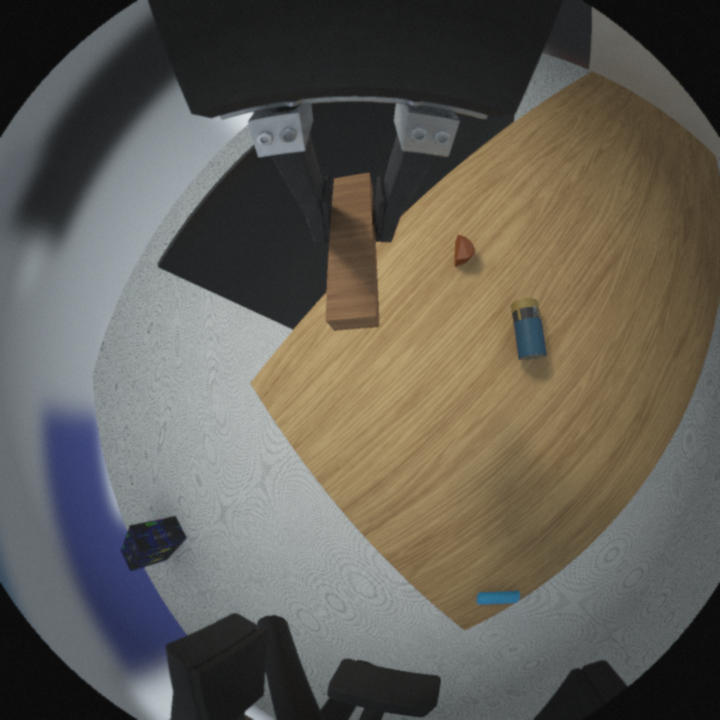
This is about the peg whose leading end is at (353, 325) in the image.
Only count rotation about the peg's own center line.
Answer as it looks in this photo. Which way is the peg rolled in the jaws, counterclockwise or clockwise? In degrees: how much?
Counterclockwise, 12.3°
